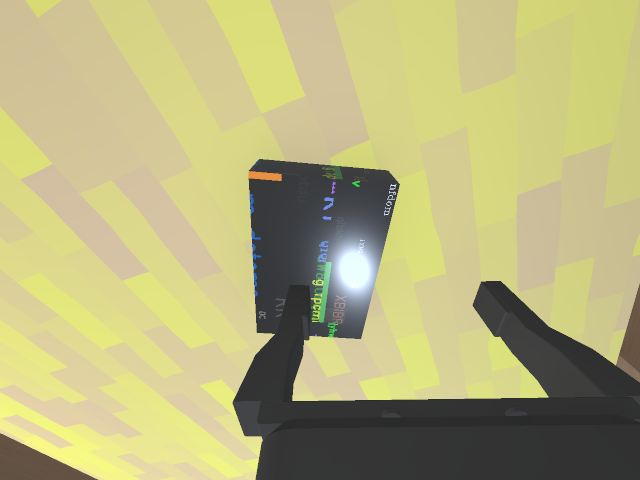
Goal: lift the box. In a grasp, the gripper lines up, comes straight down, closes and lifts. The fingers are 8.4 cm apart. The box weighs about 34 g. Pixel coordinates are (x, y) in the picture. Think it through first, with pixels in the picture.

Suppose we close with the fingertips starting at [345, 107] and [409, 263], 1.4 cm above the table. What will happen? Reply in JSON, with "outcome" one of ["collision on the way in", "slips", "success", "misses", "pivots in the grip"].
Way in: clear.
The fingers overlap it by 0.8 cm from their tips.
They meet a corner or a slope.
That's too steep for friction to hold.
Answer: {"outcome": "slips"}
